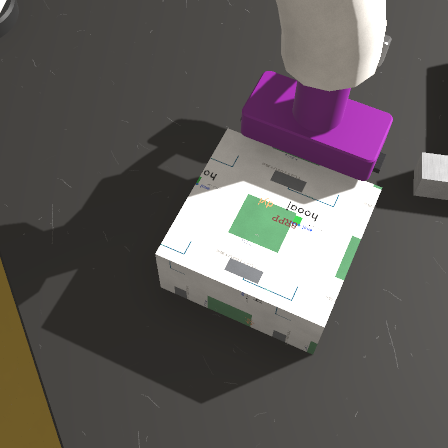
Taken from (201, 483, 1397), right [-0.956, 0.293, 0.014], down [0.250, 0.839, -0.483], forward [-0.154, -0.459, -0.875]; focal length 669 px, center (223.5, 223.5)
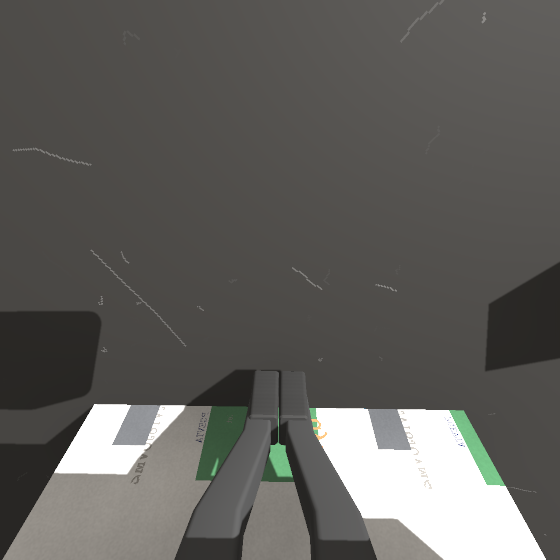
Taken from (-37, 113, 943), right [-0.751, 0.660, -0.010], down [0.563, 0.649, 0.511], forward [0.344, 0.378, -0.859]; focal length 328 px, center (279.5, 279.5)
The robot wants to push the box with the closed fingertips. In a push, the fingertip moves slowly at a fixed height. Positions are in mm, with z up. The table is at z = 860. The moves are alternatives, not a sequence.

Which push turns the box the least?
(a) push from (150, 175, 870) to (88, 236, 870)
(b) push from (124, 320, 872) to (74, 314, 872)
(a)

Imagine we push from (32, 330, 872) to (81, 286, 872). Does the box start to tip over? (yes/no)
no

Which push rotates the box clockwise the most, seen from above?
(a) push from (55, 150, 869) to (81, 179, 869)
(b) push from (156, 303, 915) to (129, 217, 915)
(b)
